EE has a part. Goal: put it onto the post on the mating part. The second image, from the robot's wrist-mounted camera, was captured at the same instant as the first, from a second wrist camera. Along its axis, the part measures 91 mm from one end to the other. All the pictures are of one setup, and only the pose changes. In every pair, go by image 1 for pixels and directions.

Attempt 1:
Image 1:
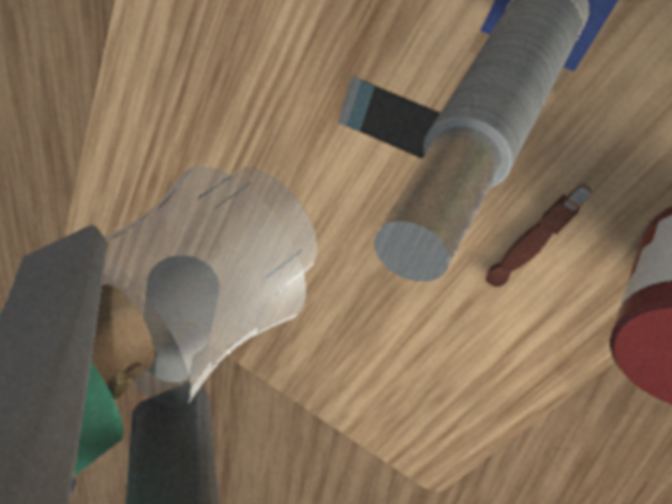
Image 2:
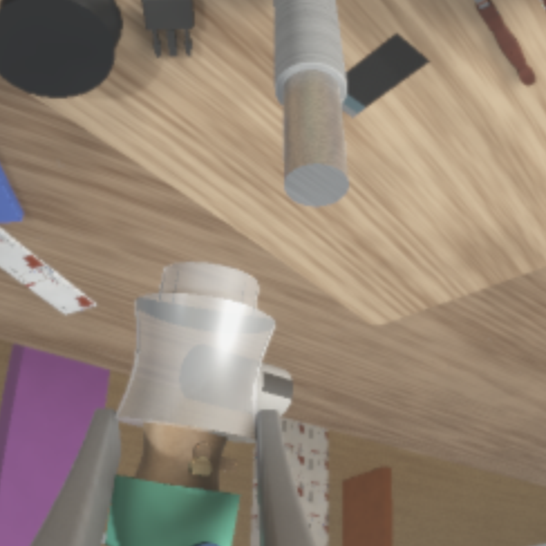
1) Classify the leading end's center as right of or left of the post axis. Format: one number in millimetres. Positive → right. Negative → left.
-30

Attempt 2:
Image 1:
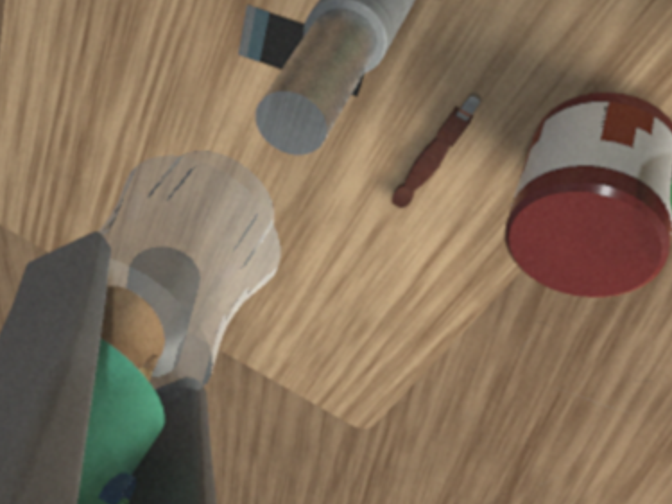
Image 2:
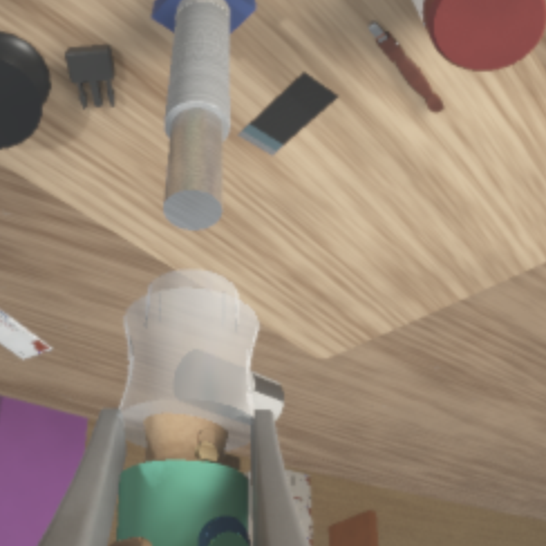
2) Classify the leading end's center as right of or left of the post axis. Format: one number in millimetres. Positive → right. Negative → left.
-4

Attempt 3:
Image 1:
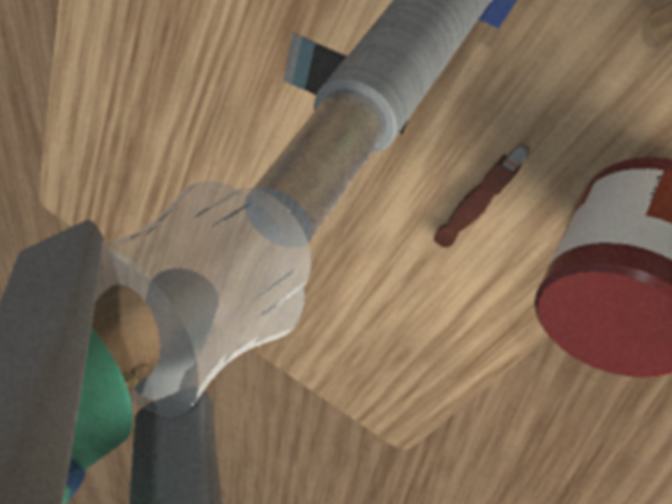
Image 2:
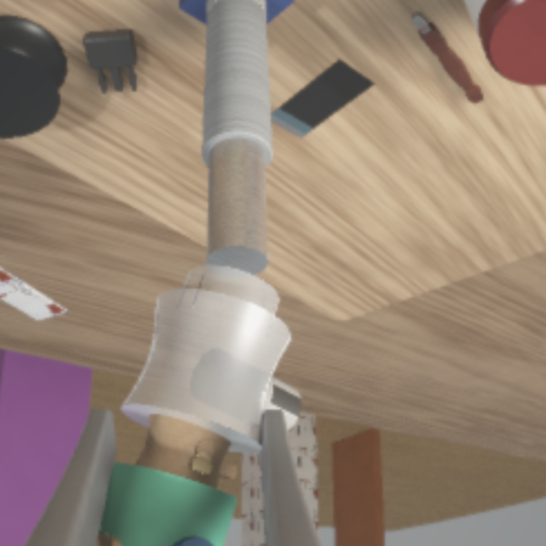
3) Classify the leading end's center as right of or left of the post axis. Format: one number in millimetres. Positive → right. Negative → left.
+1
